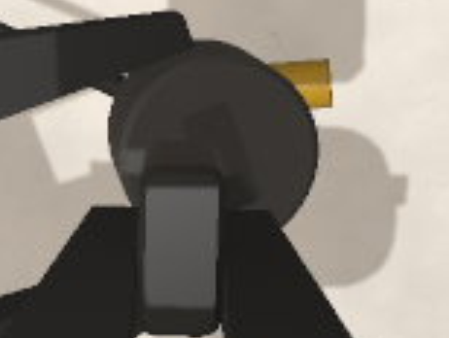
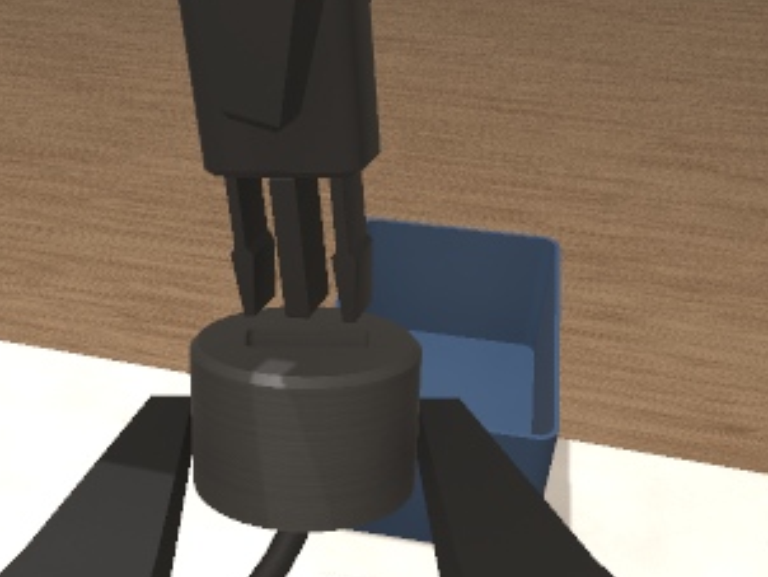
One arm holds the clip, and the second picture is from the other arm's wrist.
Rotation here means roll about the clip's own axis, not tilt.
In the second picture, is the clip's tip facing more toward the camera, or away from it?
Away
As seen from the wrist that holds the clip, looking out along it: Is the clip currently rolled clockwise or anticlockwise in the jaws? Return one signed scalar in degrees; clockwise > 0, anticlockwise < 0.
0
